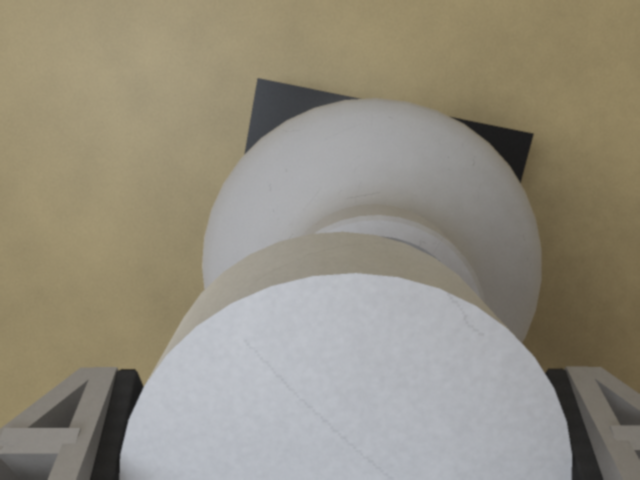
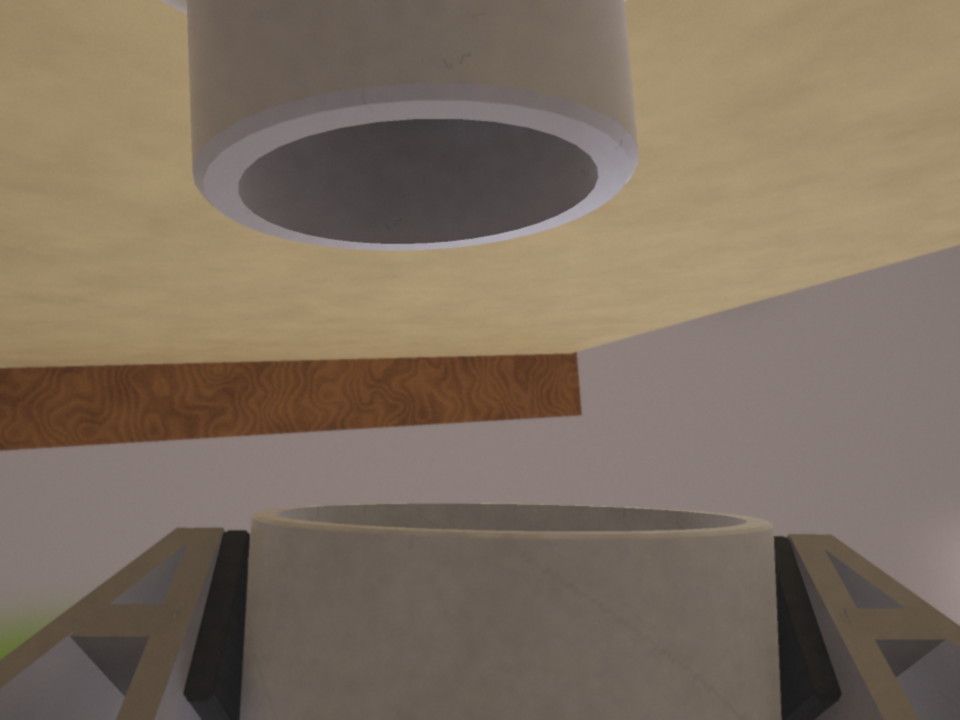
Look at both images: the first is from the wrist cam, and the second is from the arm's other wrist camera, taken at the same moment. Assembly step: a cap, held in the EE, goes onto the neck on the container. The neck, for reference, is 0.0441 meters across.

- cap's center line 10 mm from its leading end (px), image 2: (507, 617)
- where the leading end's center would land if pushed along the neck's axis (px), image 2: (485, 193)
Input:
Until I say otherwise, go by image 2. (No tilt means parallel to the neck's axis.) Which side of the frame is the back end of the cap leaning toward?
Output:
Left
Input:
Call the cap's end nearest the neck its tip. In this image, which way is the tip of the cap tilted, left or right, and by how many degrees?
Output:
Right, 5 degrees
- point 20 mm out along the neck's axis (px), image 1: (379, 366)
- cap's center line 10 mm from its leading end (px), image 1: (342, 439)
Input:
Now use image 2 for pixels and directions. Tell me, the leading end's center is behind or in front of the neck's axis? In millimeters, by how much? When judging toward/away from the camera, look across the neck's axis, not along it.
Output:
0.3 mm behind
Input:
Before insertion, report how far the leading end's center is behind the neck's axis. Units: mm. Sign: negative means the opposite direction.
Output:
0.3
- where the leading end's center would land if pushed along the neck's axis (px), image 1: (341, 324)
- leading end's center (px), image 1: (337, 400)
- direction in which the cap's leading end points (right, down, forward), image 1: [-0.03, -0.23, 0.97]
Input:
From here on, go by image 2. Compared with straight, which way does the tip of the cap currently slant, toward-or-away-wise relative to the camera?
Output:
Away from the camera
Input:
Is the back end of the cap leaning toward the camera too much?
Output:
Yes
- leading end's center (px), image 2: (508, 513)
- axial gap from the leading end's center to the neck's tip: 32.9 mm
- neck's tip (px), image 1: (375, 325)
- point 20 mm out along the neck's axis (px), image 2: (434, 389)
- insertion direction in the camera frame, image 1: [0.06, -0.18, 0.98]
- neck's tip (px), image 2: (421, 196)
